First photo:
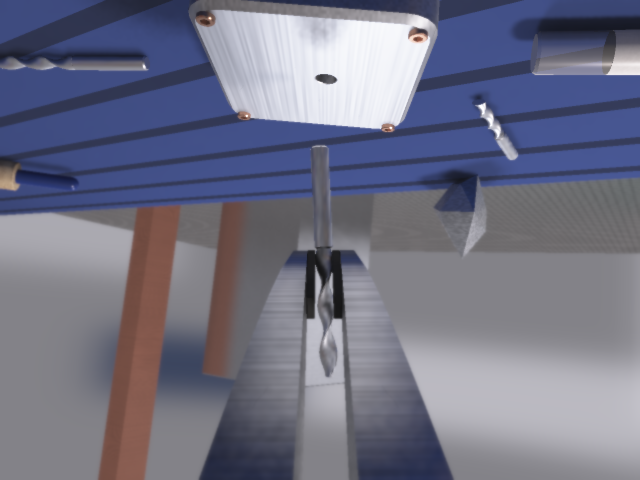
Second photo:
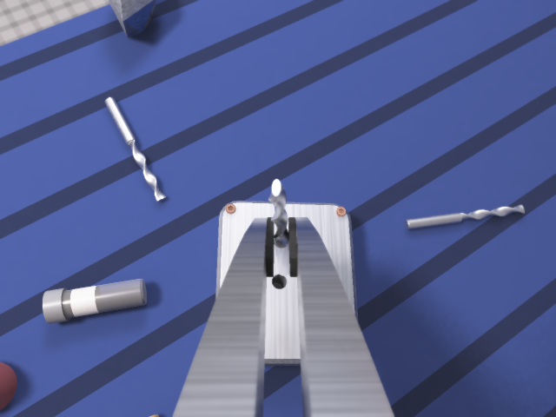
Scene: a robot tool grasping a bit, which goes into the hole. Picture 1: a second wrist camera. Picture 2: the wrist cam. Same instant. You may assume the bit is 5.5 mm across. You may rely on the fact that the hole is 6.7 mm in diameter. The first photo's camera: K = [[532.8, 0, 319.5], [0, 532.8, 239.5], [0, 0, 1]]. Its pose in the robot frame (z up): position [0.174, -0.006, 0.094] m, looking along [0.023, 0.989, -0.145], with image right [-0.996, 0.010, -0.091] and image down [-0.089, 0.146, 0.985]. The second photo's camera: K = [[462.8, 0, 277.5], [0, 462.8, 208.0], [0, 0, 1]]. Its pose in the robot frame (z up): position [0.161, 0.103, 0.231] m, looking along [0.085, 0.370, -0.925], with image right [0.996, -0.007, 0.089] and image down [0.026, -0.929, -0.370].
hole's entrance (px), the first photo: (325, 79)
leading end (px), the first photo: (319, 146)
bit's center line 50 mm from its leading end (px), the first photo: (326, 311)
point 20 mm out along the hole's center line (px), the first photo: (320, 140)
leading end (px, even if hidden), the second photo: (284, 270)
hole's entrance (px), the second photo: (279, 281)
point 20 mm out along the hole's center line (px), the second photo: (283, 271)
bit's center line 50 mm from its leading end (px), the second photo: (279, 217)
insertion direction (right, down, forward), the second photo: [-0.09, 0.37, 0.92]
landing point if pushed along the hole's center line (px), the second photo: (279, 281)
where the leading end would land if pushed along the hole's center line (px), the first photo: (325, 79)

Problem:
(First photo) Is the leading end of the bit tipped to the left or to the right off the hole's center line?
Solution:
left

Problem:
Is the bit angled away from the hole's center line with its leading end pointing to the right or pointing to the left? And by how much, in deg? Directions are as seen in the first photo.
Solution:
left, 8°

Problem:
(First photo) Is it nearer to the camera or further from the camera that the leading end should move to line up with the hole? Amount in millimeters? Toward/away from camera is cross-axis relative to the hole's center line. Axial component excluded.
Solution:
further, 0.1 mm

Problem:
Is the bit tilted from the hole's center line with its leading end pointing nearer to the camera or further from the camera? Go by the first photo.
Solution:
nearer

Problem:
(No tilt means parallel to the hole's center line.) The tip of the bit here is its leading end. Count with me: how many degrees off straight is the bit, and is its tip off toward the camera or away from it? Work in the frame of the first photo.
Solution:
5 degrees, toward the camera.

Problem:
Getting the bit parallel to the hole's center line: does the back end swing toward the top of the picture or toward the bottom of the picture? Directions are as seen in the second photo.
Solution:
down

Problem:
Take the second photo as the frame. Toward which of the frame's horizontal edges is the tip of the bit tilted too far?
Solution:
Toward the bottom edge
